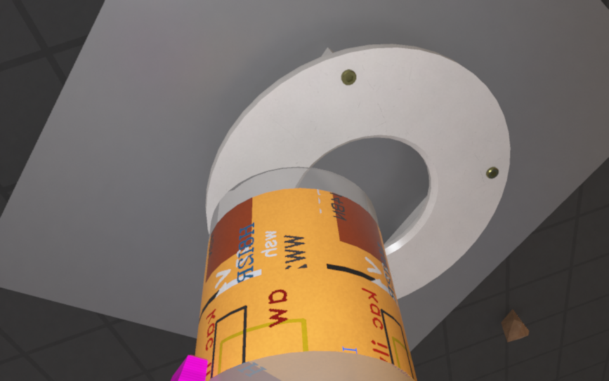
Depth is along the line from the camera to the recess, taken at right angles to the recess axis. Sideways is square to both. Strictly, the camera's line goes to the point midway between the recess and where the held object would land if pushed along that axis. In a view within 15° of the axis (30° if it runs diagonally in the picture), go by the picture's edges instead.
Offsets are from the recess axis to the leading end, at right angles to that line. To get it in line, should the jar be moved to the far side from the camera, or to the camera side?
To the far side from the camera, 20 mm.

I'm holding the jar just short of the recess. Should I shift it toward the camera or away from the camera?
I should shift it away from the camera.

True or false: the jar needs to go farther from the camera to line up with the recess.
True

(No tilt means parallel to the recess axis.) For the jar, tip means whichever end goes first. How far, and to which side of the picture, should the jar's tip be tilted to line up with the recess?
12° to the left

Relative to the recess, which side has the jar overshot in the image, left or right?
Left

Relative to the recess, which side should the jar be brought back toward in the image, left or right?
Right

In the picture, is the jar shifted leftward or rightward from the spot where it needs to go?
It's shifted leftward.

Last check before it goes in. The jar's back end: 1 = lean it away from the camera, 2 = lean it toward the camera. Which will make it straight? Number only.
2
